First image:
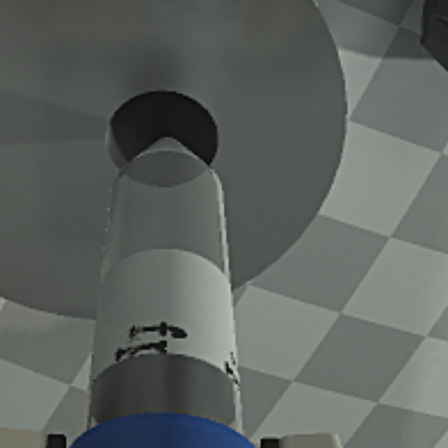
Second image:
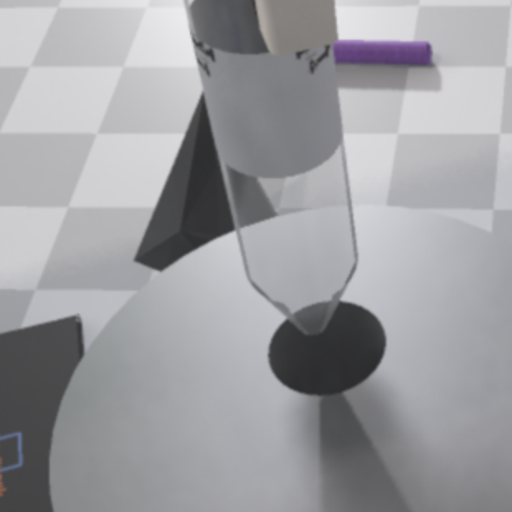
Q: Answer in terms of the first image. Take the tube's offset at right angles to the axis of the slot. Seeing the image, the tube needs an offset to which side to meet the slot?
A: The left
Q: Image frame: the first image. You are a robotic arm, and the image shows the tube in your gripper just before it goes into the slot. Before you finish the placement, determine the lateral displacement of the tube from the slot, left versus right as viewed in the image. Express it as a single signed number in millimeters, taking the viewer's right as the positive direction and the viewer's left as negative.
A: +1 mm
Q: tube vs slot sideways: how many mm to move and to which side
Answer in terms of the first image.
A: 1 mm, left
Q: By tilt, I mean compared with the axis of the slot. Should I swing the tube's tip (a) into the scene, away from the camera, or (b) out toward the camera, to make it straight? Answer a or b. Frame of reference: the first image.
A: a
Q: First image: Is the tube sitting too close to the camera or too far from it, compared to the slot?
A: Too close
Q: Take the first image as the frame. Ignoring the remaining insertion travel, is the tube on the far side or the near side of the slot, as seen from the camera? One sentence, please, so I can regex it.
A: It is on the near side.
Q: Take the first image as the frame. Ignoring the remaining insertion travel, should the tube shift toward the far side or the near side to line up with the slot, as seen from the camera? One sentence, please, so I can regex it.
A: It should shift toward the far side.
